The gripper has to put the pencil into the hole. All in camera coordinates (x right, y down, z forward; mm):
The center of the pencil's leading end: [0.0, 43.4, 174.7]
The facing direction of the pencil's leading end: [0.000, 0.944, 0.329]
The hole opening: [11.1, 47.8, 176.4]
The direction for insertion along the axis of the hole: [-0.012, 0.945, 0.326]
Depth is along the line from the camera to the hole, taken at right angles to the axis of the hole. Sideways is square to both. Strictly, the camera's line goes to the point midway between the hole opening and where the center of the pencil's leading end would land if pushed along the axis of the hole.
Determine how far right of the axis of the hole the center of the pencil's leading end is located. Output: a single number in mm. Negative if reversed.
-11.2
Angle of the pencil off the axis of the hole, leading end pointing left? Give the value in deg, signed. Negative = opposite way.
-1
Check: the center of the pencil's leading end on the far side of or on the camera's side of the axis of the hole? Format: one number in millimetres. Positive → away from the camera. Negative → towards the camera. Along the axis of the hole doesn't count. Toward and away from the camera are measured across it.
-0.7
